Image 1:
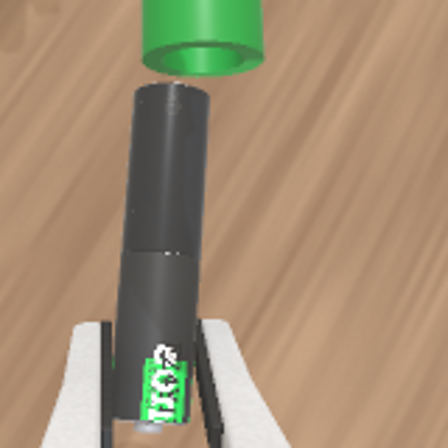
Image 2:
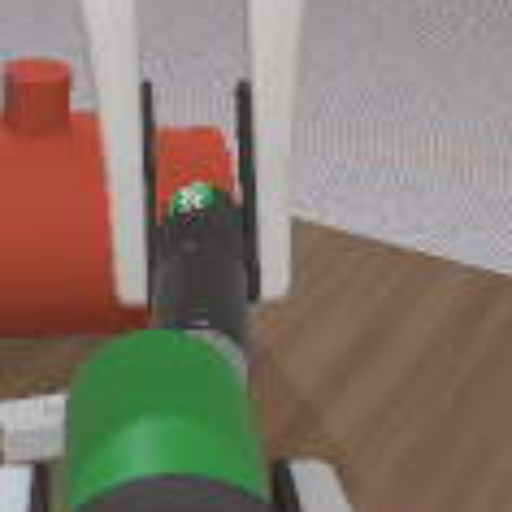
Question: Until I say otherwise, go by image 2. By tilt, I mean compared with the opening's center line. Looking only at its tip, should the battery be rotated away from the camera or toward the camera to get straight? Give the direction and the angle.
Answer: Toward the camera, 2.2°
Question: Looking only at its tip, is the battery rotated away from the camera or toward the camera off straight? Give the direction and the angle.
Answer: Away from the camera, 2.2°
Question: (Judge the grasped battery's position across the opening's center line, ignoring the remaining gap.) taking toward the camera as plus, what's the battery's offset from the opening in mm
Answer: +1.1 mm
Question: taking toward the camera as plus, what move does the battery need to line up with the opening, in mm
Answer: -1.1 mm
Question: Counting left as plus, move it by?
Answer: 4.7 mm
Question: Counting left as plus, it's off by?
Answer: -4.7 mm
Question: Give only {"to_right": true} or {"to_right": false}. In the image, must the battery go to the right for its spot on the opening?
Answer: {"to_right": false}
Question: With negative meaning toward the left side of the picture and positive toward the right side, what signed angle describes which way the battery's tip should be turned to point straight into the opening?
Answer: +4.5°
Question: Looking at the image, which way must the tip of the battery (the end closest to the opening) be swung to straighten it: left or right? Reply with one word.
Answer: right
